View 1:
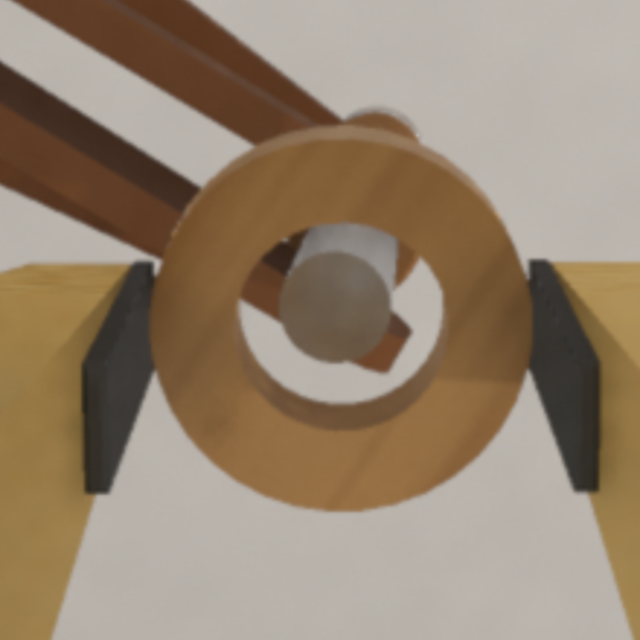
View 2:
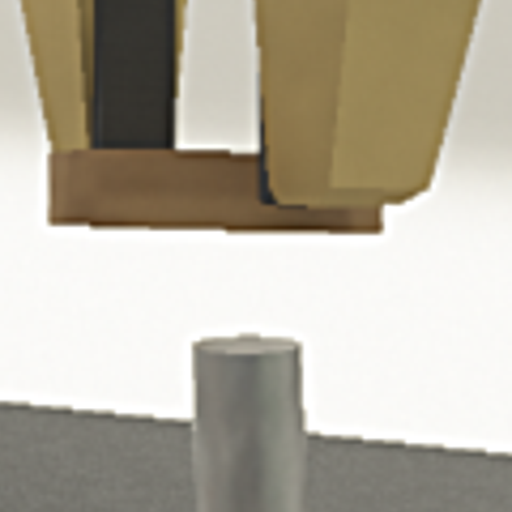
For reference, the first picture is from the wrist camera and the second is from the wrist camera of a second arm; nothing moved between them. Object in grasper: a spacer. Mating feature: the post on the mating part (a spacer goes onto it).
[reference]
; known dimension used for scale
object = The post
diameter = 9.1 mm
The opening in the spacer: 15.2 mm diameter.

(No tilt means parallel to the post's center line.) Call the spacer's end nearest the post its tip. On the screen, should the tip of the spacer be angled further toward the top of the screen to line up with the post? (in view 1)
No
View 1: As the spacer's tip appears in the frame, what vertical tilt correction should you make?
Tip tilted down
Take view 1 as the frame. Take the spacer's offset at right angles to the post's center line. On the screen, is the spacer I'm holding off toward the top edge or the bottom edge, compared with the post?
top
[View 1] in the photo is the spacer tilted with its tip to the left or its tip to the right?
left
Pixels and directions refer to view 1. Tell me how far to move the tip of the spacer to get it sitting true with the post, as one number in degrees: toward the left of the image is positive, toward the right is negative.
-3°
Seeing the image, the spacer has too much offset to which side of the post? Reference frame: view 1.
The right
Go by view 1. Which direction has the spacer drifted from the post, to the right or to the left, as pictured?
It has drifted to the right.
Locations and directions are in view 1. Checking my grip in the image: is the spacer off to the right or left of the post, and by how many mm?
Right, 1.0 mm
